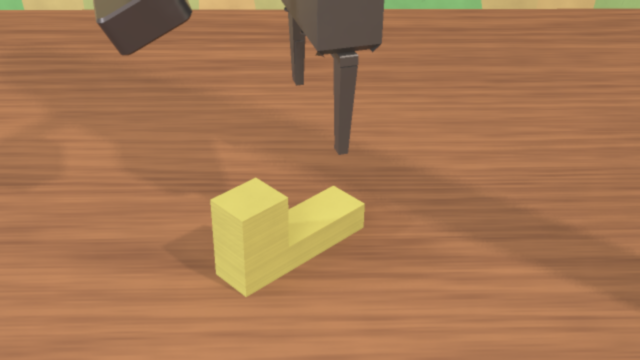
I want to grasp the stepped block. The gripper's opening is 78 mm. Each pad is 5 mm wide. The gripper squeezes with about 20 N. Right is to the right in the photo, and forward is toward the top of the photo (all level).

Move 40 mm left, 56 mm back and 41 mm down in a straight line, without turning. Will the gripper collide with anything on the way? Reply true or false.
false
